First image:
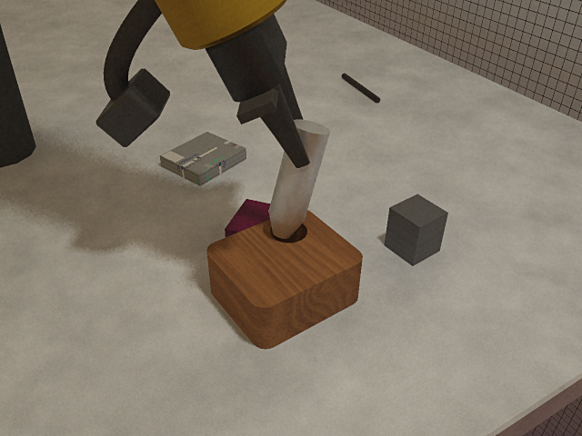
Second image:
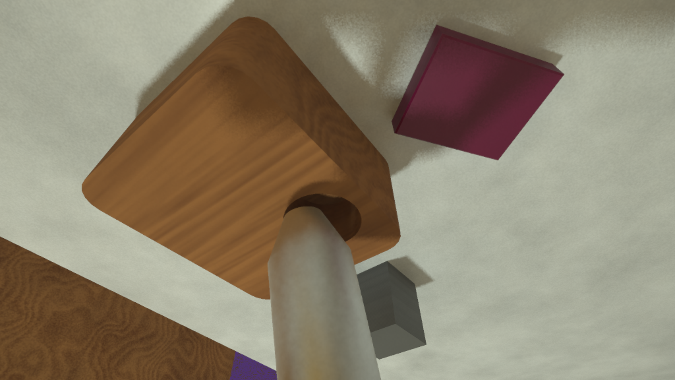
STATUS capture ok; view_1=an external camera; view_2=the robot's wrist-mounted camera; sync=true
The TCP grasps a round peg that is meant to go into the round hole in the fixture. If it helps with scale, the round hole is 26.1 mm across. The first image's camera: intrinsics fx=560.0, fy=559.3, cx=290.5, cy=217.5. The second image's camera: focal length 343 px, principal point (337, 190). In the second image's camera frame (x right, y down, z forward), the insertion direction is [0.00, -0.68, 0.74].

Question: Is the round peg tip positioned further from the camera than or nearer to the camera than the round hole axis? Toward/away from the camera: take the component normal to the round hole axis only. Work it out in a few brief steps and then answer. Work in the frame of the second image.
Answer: The second image: leading end at (303, 216), round hole at (322, 222)
The first image: leading end at (281, 234), round hole at (288, 231)
Let g be the gap along the axis, d the offset away from the second image's camera, and s the offset to the right in the second image
s ≈ -6.4 mm
In the second image it looks -1.4 mm out along the axis: 0.74 g + 0.67 d + 0.03 s = -1.4
In the first image it looks -4.8 mm across the axis (right is positive): 0.99 d + 0.13 s = -4.8
Solving: g = 2.0 mm, d = -4.0 mm
So: Nearer
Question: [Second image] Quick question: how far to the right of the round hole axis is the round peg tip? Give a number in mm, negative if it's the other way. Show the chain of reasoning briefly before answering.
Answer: Leading end at (303, 216), round hole at (322, 222)
Gap along the axis ≈ 2.0 mm
Pushed straight in, it lands at (303, 212)
Its miss has a component of 19.4 px to the left
Scale that way ≈ 3.04 px/mm
Offset = 19.4 / 3.04 = 6.4 mm
So: -6.4
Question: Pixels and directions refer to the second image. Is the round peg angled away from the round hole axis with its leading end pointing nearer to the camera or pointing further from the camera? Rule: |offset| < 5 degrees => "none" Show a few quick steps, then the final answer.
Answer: If it were straight, the round peg would be seen about 47° from end-on
It's seen about 60° from end-on
Its rear end leans 60 - 47 = 13° further from the camera, so its leading end points nearer to the camera
So: Nearer
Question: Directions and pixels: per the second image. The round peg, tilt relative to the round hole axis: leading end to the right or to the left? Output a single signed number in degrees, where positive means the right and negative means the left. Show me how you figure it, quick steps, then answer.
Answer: Leading end at (303, 216)
30 mm back along its center line: (318, 311)
If it were straight, that would be at (294, 302)
The difference has a component of 23.8 px to the right
At about 3.79 px/mm, that's 23.8 / 3.79 = 6.3 mm
Its rear end leans asin(6.3 / 30) = 12° that way, so its leading end points to the left
So: -12
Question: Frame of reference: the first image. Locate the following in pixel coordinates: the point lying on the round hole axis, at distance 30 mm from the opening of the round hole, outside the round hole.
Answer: (289, 195)
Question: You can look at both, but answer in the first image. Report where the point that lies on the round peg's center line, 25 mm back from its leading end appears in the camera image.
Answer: (290, 201)
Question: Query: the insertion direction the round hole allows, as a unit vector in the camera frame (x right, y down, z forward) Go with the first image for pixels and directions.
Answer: [-0.01, 0.80, 0.60]
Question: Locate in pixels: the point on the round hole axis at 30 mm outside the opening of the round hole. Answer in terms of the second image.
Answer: (319, 304)
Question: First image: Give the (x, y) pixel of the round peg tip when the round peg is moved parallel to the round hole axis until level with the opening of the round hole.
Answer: (281, 236)
